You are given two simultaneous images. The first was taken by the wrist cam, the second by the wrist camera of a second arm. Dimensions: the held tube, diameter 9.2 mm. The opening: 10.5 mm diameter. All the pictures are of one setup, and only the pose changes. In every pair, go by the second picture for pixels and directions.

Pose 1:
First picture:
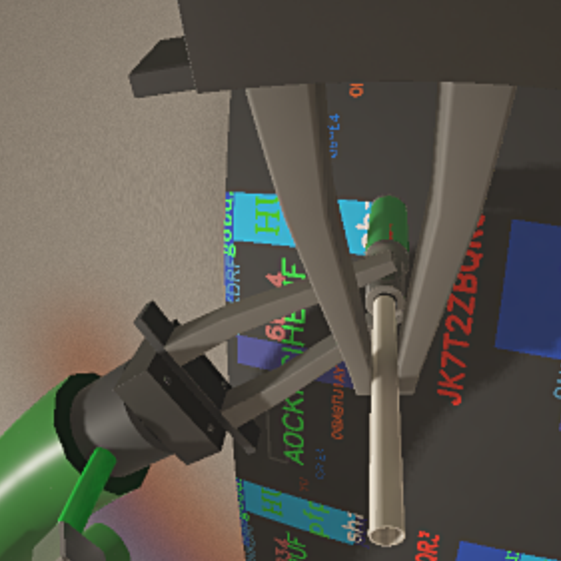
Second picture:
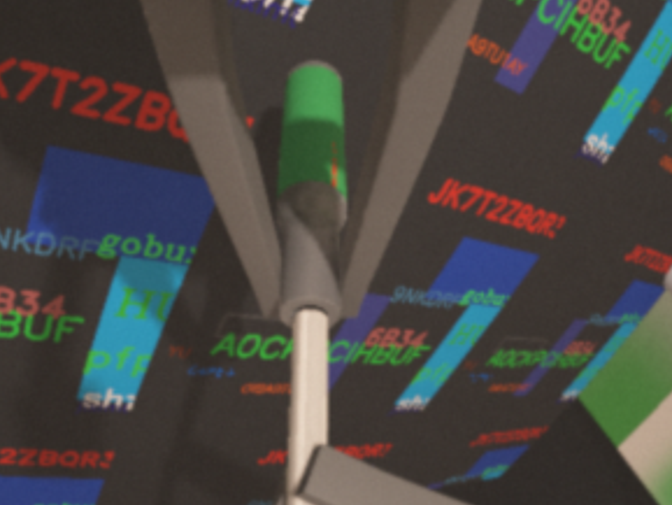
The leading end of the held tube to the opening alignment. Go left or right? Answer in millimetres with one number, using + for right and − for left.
0

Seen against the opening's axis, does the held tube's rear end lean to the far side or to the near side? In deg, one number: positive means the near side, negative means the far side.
-1

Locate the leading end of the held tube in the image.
(310, 319)

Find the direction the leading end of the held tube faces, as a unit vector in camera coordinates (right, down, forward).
[0.01, -0.78, 0.62]

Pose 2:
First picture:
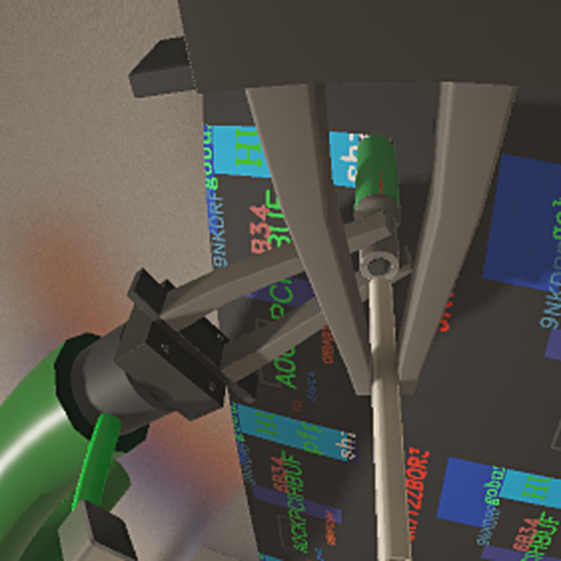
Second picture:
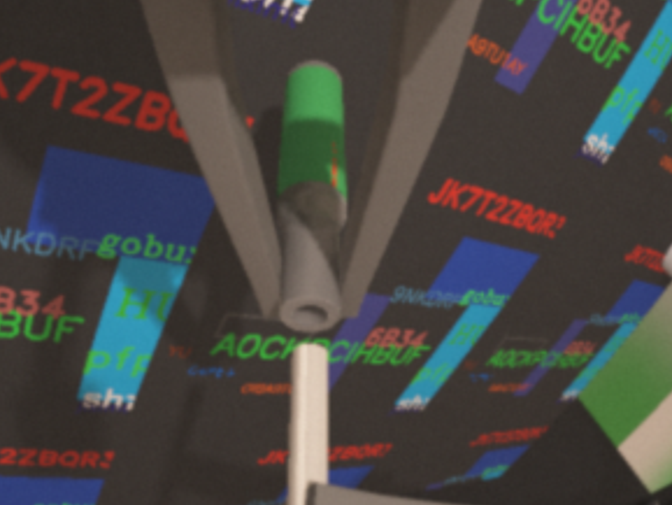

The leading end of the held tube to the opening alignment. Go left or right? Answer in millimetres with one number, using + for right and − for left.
0

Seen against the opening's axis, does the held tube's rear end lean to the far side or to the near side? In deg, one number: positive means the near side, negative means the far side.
0

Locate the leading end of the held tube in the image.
(309, 353)

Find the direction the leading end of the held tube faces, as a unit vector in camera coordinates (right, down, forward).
[0.01, -0.77, 0.63]

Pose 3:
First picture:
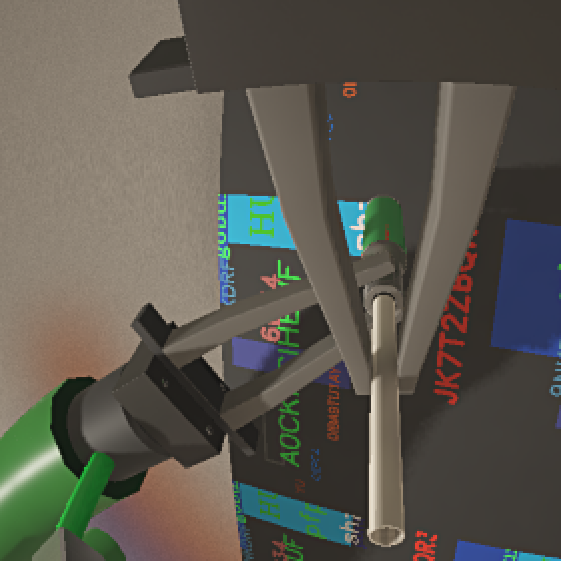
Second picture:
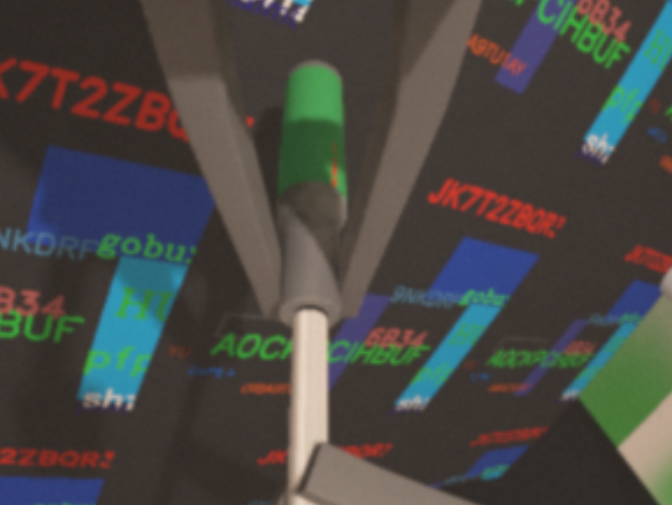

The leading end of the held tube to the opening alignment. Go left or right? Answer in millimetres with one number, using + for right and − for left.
0

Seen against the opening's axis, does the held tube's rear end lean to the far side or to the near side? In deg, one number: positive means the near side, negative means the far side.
0

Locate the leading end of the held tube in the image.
(309, 319)

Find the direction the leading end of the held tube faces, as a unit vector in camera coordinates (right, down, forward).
[0.00, -0.77, 0.64]

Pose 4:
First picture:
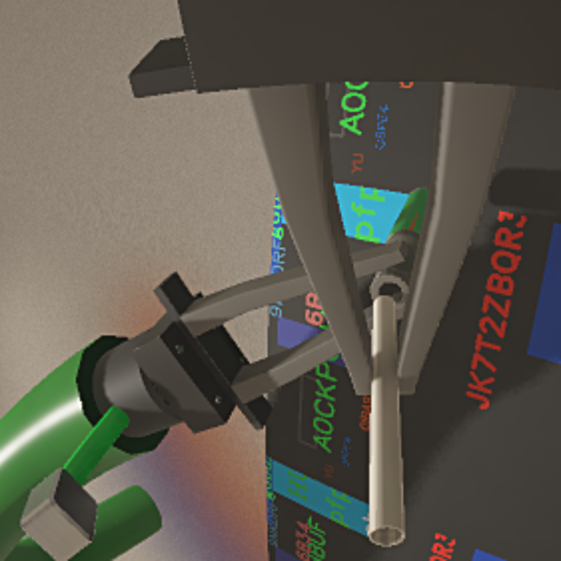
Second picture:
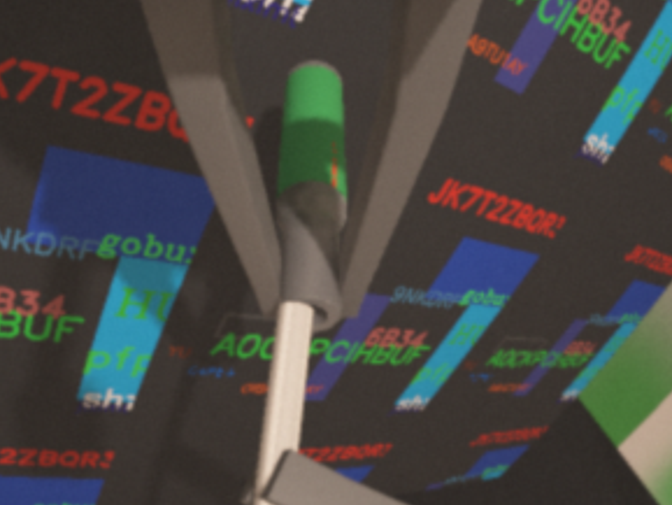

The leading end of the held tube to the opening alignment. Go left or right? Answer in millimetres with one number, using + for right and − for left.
4

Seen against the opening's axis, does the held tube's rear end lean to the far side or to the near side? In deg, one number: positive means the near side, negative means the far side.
-11

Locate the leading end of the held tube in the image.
(295, 309)

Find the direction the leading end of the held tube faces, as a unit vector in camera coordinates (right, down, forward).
[0.10, -0.87, 0.49]

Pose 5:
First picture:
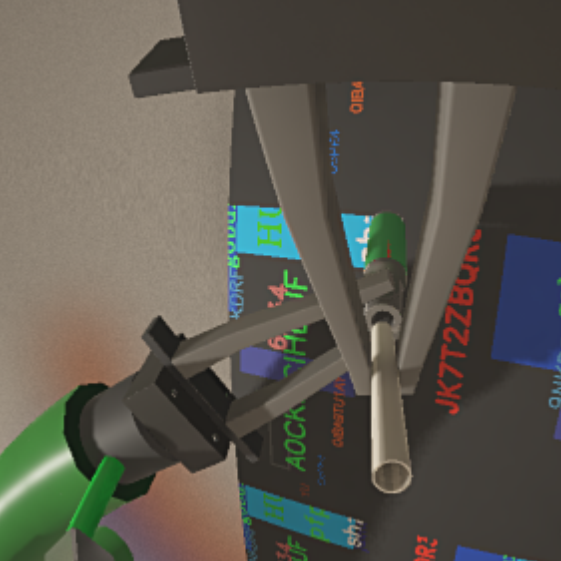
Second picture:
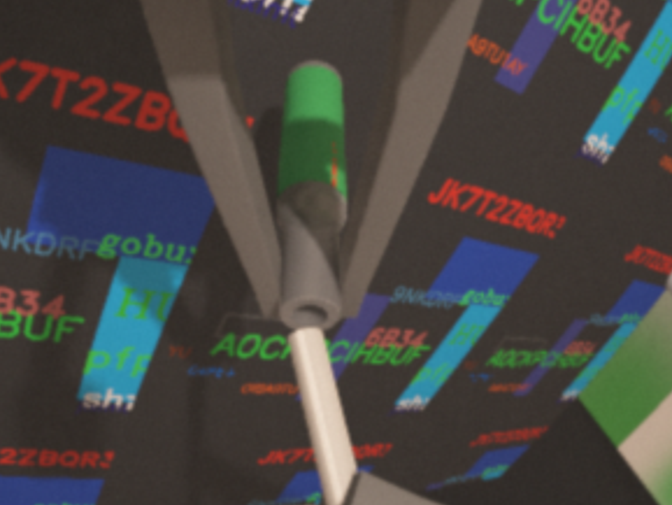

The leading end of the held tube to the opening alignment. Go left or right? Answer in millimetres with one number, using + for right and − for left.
1

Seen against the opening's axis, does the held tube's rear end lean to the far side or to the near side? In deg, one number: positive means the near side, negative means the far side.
-10

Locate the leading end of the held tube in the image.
(304, 335)

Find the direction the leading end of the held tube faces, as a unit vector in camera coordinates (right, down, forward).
[-0.22, -0.85, 0.48]
